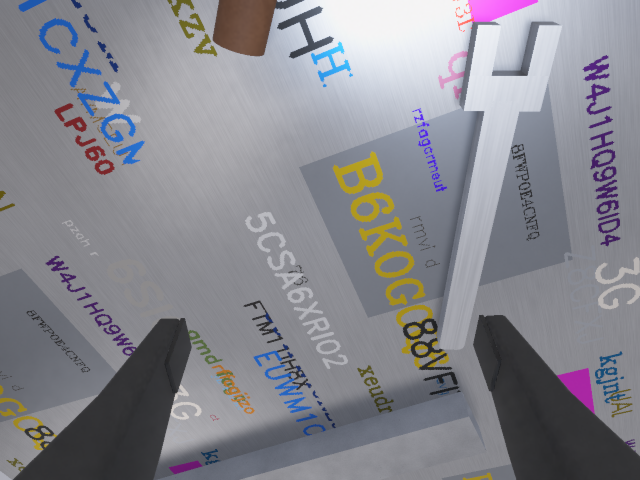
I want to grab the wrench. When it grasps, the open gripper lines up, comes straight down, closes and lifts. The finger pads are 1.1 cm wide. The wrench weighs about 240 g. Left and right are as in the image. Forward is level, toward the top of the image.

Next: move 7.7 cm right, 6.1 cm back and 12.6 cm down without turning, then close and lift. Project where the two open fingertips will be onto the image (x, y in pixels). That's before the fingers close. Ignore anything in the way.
(399, 251) and (537, 250)

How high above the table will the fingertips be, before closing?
0.5 cm

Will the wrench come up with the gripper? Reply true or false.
true

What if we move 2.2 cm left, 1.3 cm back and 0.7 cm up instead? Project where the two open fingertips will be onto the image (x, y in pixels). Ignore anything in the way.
(106, 387) and (388, 385)

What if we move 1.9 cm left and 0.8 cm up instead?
(104, 353) and (405, 351)
